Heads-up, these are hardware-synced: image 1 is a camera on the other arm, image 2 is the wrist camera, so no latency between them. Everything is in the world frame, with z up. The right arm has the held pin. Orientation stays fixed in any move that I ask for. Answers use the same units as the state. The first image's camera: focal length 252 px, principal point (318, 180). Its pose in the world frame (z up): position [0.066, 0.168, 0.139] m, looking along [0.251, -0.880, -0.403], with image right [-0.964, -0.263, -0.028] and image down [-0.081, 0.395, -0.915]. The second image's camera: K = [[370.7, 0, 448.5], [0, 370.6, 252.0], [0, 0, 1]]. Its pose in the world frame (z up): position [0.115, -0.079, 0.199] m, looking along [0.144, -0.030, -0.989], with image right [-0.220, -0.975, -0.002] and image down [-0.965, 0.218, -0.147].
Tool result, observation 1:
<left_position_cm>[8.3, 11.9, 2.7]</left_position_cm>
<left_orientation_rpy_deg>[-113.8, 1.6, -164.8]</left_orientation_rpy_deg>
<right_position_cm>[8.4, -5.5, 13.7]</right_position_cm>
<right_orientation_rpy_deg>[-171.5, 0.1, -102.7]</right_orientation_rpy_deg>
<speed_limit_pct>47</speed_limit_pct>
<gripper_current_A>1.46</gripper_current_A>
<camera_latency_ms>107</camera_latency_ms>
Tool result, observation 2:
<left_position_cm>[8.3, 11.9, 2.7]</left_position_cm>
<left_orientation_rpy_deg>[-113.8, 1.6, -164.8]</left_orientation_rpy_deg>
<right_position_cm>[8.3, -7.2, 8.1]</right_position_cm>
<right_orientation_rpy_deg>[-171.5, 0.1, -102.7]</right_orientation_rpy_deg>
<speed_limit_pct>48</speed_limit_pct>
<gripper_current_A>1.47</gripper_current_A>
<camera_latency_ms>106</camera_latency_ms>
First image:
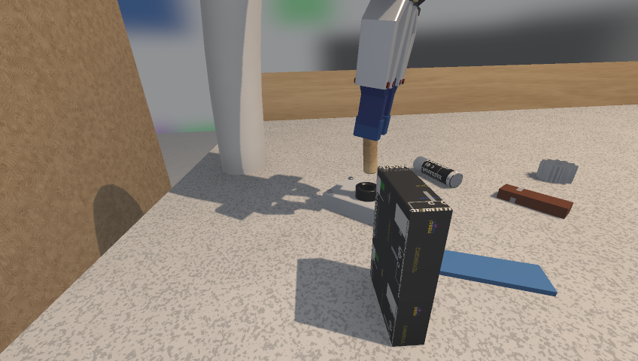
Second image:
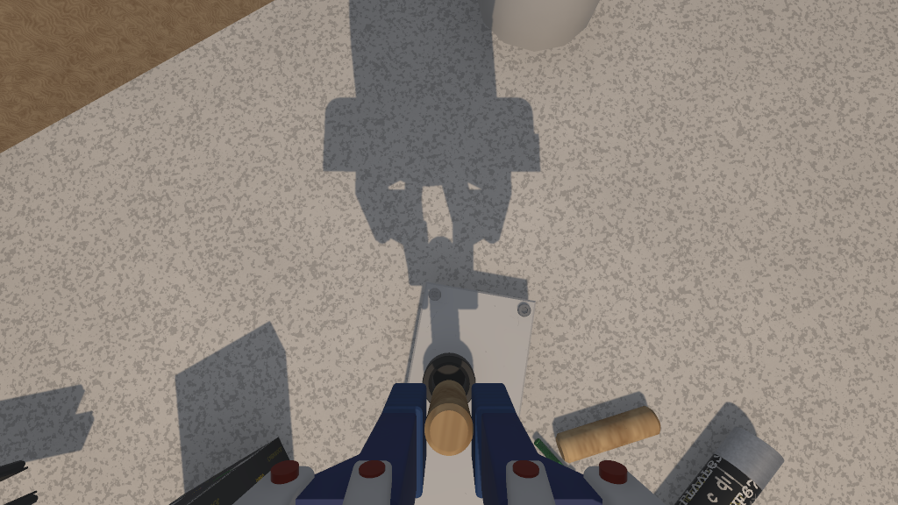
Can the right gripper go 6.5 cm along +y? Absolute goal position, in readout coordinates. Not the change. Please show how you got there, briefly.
Now at [8.3, -7.2, 8.1]
Move by [0.0, 6.5, 0.0]
x: 8.3 + 0.0 = 8.3
y: -7.2 + 6.5 = -0.7
z: 8.1 + 0.0 = 8.1
Answer: [8.3, -0.7, 8.1]
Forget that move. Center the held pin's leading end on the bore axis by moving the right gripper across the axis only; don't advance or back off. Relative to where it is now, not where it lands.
[0.2, 0.0, 0.0]
